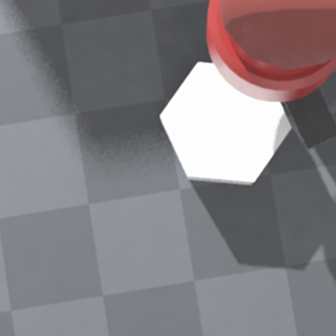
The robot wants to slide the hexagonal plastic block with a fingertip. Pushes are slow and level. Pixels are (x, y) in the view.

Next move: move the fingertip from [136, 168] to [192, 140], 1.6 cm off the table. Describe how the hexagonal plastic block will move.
It slides along with almost no turn.
